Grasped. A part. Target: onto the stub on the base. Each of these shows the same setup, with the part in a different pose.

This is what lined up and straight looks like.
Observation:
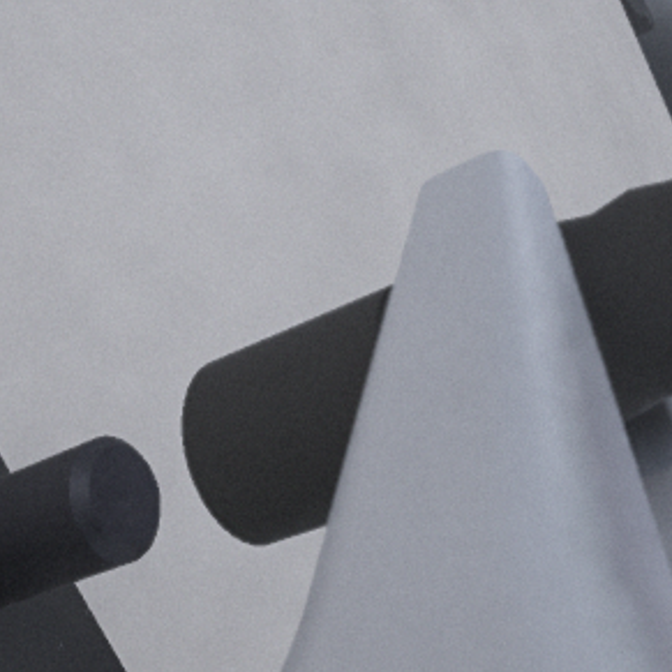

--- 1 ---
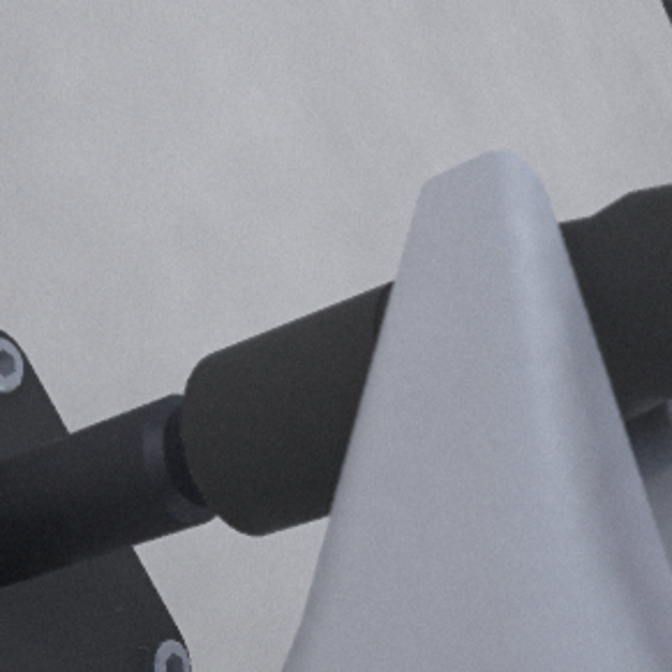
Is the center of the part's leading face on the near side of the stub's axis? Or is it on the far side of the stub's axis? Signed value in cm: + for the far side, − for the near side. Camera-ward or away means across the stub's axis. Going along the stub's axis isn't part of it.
0.0
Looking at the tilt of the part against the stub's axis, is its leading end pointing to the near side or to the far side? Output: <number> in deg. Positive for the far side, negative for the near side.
0
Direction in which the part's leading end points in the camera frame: [-0.82, 0.39, 0.42]

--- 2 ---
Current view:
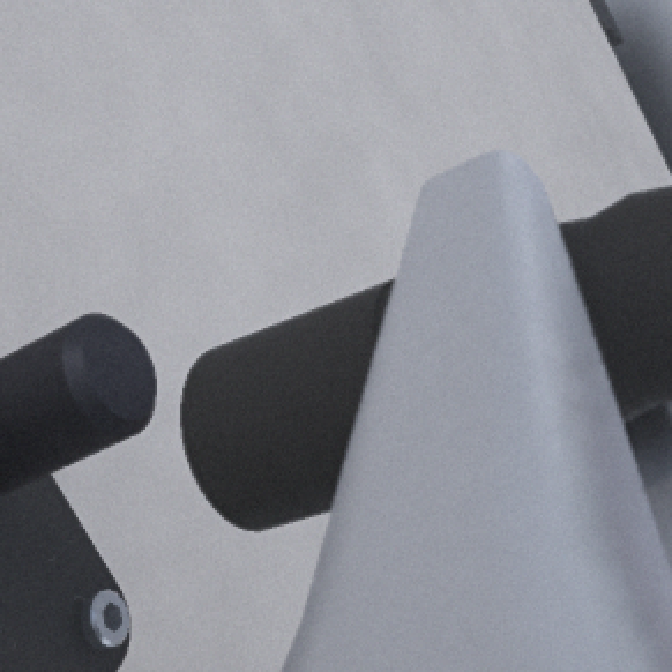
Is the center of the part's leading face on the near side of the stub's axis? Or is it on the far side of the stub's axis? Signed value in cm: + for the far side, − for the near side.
0.3
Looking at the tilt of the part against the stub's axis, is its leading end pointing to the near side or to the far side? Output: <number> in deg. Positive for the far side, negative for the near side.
3
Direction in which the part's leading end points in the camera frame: [-0.82, 0.37, 0.43]

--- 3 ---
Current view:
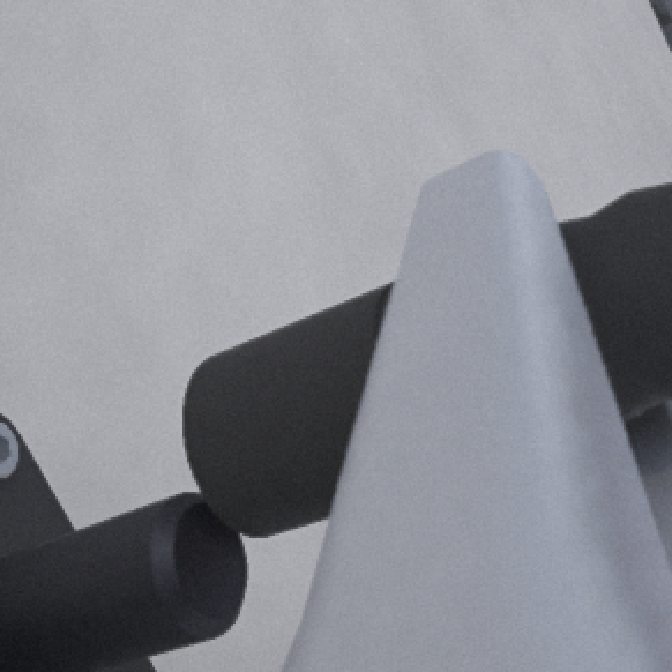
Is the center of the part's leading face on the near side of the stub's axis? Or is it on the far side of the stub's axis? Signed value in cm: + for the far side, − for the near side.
0.6
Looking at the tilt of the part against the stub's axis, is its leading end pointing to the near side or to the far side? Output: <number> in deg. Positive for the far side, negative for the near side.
1
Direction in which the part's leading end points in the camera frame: [-0.82, 0.39, 0.42]

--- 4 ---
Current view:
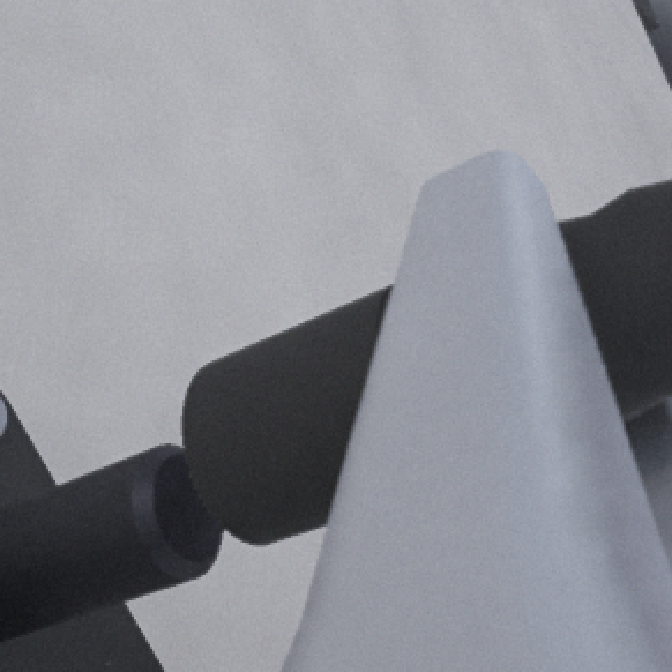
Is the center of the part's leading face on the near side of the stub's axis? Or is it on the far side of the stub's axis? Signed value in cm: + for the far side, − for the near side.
0.2
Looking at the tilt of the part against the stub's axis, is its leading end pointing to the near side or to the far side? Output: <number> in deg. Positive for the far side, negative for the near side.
0
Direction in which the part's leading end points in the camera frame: [-0.82, 0.41, 0.40]

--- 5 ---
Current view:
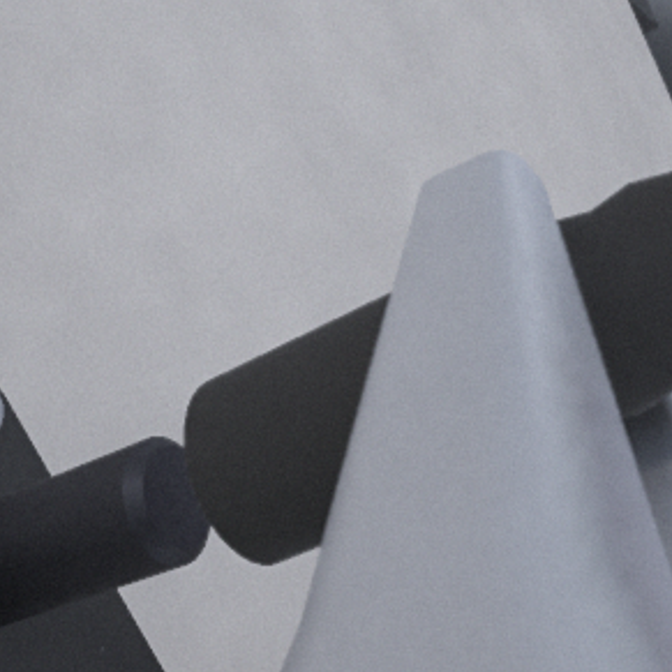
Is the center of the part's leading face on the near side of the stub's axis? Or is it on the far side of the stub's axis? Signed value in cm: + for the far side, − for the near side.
-0.2
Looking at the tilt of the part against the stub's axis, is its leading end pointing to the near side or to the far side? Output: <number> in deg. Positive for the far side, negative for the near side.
-2
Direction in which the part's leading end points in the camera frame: [-0.82, 0.45, 0.35]
